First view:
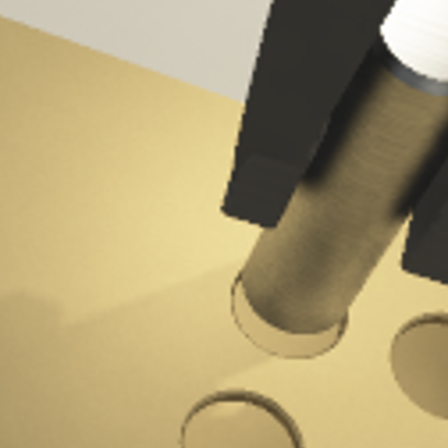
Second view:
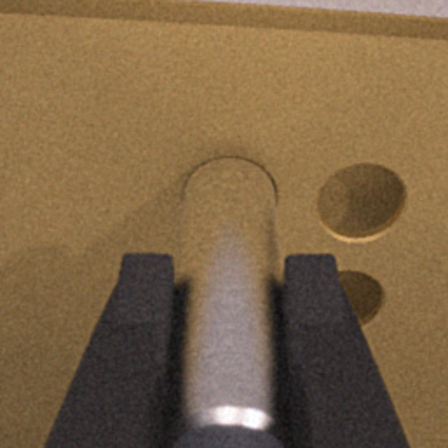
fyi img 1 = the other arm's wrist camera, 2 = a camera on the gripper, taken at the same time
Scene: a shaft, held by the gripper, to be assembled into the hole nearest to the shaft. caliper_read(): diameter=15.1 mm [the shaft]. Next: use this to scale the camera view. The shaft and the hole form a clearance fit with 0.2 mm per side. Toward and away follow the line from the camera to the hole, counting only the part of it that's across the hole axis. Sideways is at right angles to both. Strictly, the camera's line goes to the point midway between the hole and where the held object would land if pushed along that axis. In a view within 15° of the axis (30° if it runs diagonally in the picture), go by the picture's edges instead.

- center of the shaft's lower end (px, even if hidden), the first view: (294, 289)
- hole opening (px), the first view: (289, 305)
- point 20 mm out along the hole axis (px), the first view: (332, 230)
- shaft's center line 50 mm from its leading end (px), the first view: (421, 67)
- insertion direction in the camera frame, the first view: [-0.07, 0.46, 0.89]
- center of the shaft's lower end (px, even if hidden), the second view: (229, 193)
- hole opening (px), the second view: (230, 197)
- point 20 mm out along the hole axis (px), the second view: (229, 269)
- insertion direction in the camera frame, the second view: [0.01, -0.40, 0.92]
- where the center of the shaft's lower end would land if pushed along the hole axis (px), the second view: (229, 189)
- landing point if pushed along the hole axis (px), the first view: (291, 294)
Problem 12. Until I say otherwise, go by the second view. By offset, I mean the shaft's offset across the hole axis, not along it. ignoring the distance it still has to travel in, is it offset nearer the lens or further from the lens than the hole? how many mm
nearer the lens, 1.8 mm
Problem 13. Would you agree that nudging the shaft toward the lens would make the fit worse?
Yes
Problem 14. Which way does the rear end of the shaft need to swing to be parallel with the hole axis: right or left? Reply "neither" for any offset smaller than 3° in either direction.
neither
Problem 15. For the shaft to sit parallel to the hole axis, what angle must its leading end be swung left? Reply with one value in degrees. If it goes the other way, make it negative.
0.0
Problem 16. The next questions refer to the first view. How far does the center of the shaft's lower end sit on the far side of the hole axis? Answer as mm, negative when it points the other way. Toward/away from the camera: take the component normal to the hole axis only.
1.7
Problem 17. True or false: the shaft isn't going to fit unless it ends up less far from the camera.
True
